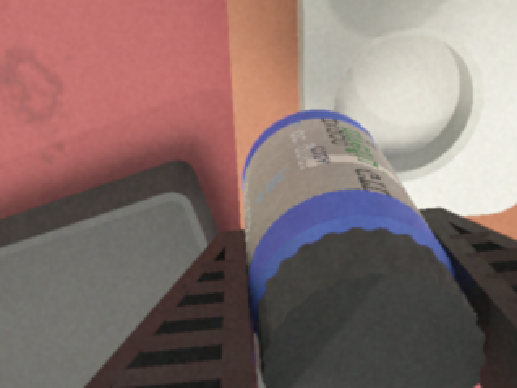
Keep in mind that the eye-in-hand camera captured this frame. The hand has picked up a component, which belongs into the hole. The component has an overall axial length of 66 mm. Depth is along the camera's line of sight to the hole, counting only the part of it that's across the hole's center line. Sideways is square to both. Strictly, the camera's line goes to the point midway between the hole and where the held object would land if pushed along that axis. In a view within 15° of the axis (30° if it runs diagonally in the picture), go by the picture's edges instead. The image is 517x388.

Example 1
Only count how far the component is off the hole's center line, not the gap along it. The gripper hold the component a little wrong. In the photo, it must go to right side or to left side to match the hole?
Right side
